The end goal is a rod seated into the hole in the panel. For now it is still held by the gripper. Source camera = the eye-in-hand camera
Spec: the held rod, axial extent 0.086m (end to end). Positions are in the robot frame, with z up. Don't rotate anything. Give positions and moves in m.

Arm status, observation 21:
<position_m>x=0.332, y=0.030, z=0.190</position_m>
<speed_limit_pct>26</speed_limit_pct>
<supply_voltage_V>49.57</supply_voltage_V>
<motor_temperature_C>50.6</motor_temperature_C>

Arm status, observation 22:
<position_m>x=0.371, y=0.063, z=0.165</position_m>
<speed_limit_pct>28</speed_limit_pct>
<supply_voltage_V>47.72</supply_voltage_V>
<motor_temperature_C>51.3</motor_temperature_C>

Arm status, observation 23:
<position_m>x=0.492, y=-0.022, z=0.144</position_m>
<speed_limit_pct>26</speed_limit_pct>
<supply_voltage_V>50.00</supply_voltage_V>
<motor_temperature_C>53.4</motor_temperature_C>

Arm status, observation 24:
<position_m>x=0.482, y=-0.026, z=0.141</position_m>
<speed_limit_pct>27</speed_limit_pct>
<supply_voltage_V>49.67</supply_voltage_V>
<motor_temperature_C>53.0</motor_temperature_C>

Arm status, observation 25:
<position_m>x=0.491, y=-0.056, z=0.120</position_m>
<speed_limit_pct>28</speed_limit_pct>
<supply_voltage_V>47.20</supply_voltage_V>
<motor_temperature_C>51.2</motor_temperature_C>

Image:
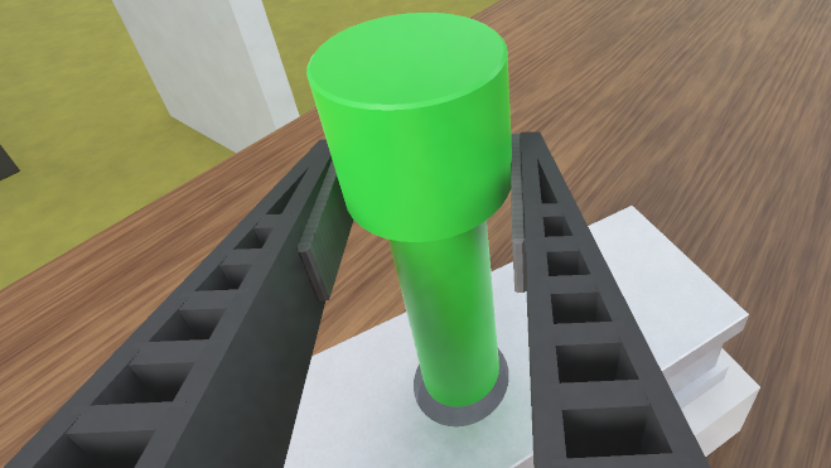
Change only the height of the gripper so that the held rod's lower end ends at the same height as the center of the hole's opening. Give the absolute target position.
x=0.491, y=-0.056, z=0.120

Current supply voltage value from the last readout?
47.20 V

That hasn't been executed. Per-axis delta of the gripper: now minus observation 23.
x=-0.001, y=-0.034, z=-0.024
